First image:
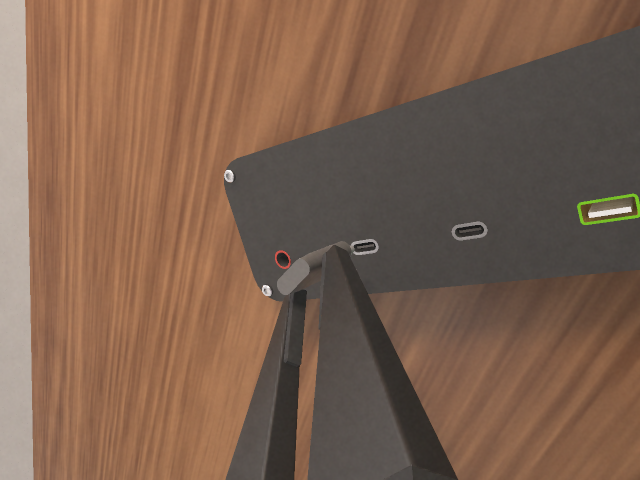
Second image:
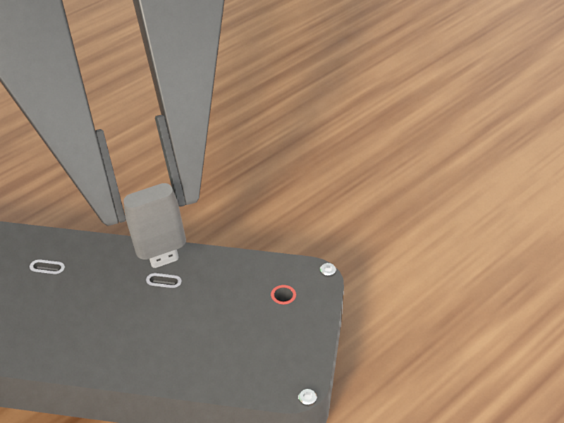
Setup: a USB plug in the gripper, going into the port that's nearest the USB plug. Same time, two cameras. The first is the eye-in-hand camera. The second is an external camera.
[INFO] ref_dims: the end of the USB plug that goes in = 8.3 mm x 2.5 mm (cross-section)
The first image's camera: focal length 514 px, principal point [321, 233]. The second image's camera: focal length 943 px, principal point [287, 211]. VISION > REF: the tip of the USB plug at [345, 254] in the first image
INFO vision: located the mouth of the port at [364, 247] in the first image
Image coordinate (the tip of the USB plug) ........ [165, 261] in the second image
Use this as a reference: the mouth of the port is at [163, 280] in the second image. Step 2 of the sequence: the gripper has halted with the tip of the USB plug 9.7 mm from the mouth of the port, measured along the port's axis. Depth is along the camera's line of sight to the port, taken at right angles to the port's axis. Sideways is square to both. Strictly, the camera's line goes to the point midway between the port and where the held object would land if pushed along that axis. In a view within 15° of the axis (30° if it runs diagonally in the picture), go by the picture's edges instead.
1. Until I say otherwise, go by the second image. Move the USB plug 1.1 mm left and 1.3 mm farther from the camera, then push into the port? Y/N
No. Swing the USB plug's tail end 5° right and 6° farther from the camera, pivoting on its tip. Roll it 30° clockwise, as seen from its tail end. Then make that move, and push it straight in.
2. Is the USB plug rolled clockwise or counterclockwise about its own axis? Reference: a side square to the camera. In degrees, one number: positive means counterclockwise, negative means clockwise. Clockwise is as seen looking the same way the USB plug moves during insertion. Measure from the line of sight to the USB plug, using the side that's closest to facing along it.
6
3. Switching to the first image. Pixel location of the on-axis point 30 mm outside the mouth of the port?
[316, 279]
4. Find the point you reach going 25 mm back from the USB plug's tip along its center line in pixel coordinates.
[302, 273]
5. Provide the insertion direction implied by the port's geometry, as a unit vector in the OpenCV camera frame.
[0.53, -0.29, 0.79]
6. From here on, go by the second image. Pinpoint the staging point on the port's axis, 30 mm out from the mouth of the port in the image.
[154, 208]
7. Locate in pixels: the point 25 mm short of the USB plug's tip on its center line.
[151, 207]
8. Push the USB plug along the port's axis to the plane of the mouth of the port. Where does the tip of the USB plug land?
[167, 283]
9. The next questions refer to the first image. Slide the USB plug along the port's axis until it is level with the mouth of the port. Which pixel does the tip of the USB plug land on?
[360, 245]
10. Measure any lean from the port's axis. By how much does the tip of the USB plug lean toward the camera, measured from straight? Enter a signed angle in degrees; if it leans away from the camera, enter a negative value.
-5°
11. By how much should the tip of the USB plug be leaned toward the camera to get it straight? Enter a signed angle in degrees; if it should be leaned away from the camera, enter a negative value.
5°
